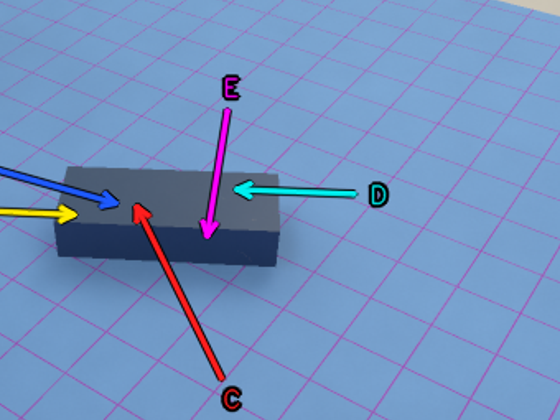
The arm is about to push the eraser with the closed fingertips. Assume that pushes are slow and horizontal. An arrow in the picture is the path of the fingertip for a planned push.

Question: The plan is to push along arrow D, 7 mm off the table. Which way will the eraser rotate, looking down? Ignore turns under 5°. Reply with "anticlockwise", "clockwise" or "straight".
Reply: anticlockwise

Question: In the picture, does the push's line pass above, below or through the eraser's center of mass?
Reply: Above it

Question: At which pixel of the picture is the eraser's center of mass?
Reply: (168, 215)

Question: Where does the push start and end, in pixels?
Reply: From (354, 194) to (237, 189)
